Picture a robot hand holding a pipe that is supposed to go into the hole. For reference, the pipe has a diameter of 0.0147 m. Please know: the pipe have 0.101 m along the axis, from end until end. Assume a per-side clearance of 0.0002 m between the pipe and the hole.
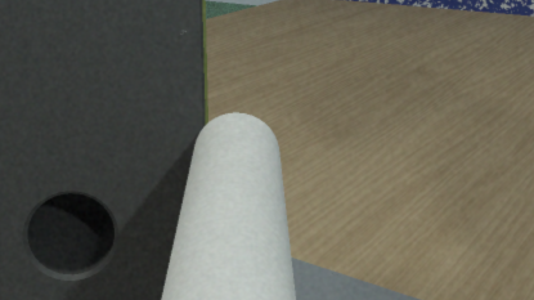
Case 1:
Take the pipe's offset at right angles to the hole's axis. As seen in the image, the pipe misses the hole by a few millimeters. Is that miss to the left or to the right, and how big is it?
To the right, 28.9 mm
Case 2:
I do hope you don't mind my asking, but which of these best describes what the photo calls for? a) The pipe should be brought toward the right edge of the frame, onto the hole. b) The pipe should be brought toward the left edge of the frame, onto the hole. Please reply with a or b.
b
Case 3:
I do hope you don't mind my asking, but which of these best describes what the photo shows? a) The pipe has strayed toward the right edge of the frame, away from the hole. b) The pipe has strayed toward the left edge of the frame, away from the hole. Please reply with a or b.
a
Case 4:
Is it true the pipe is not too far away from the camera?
Yes
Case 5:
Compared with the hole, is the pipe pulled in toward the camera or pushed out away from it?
Pulled in
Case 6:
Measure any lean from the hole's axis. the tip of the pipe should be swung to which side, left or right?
left
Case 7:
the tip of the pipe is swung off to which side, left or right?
right
